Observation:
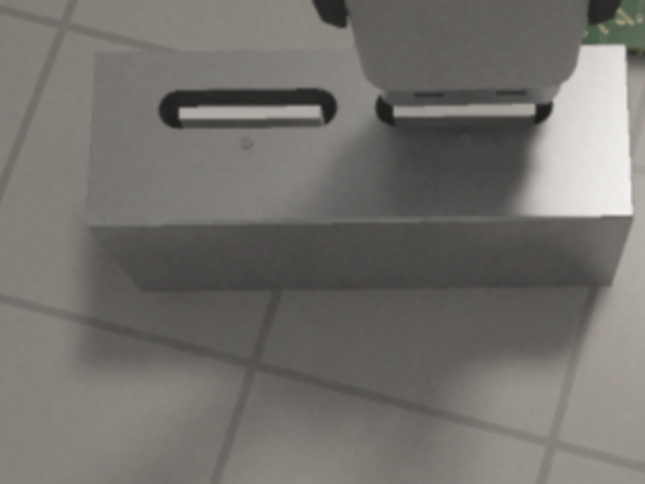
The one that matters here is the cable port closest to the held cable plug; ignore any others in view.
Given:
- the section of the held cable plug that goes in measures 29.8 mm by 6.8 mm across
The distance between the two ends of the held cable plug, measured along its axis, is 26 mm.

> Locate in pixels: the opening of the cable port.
[464, 106]

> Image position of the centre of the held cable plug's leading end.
[470, 84]

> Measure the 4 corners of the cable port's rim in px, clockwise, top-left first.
[376, 87], [552, 85], [553, 124], [375, 126]

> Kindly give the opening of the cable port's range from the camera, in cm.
14.2 cm

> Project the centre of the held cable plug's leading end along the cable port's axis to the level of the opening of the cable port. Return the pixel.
[470, 104]

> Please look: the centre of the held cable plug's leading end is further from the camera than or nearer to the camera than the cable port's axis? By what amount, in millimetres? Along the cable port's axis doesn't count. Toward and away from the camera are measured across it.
further, 0.4 mm

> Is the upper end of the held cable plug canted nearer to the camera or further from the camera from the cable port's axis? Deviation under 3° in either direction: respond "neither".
nearer

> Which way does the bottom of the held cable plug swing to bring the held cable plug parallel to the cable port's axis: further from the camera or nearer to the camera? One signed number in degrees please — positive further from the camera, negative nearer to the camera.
-11
